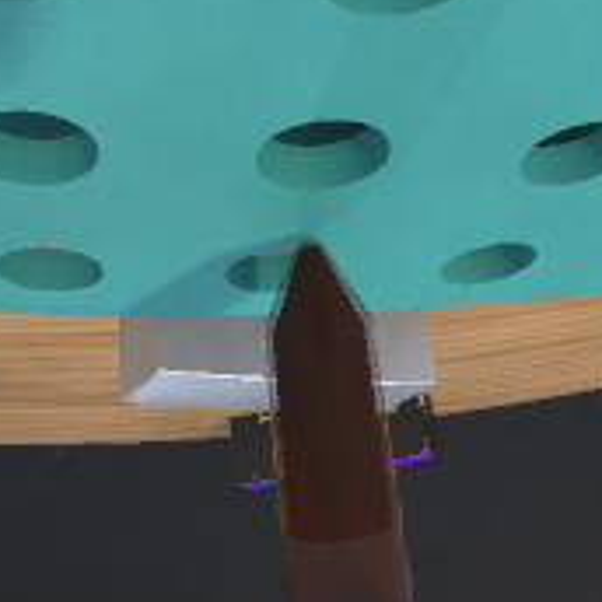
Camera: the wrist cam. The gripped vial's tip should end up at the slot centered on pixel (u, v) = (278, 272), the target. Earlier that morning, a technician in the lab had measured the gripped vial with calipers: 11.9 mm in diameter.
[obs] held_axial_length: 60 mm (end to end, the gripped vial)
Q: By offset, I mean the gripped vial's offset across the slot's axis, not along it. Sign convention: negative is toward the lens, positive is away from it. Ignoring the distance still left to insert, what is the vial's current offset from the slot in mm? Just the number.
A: -10.6
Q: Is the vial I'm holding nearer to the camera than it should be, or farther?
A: It's nearer than it should be.
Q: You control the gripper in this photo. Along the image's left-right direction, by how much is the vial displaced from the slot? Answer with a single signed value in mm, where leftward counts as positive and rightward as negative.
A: -4.1 mm
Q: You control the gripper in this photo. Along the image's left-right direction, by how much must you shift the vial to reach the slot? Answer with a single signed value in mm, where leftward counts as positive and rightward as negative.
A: +4.1 mm
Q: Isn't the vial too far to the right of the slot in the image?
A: Yes
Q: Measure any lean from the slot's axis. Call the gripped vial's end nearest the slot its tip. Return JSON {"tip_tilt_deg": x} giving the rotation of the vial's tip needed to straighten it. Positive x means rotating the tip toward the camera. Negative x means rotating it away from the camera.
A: {"tip_tilt_deg": 6.5}
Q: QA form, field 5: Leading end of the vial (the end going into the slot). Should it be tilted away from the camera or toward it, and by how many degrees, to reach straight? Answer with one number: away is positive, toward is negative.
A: -6.5°
